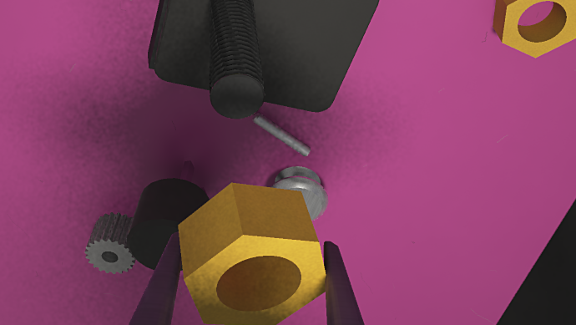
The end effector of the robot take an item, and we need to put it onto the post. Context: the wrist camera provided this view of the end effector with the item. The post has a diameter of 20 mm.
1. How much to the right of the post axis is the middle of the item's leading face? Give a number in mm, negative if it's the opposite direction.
+0.3

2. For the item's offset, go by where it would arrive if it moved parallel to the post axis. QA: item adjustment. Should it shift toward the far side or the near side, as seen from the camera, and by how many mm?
Far side, 3.5 mm

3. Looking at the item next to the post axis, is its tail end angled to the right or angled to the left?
Right

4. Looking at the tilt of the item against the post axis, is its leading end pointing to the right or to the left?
Left
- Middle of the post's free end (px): (237, 98)
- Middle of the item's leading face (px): (247, 231)
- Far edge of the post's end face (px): (238, 118)
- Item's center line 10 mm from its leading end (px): (253, 261)
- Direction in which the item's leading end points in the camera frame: [-0.16, -0.58, 0.80]
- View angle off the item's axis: 49°
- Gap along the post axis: 64.0 mm
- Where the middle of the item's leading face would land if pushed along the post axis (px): (237, 89)
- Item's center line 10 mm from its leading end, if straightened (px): (249, 261)
